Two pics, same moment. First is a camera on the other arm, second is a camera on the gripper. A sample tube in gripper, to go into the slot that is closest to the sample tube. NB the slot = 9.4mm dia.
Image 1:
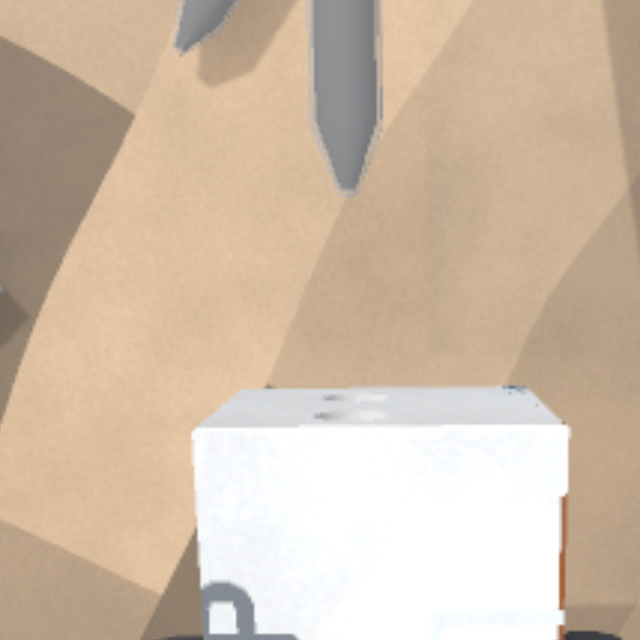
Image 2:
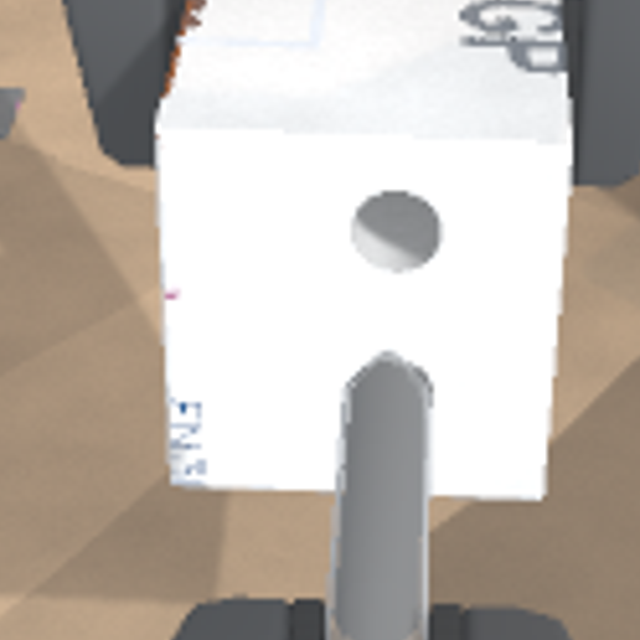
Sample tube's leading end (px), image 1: (348, 197)
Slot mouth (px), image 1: (351, 415)
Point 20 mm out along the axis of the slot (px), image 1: (348, 239)
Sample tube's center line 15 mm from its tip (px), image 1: (344, 52)
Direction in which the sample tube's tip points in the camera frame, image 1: [0.01, 0.96, 0.28]
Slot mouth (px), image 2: (396, 232)
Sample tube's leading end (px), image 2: (388, 358)
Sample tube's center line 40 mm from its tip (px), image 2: (376, 621)
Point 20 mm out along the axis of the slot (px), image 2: (391, 330)
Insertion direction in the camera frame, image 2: [0.01, -0.61, 0.79]
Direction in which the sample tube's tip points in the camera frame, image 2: [0.01, -0.61, 0.79]
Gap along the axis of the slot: 24.6 mm
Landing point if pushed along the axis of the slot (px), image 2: (394, 234)
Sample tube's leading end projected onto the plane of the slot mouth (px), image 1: (353, 415)
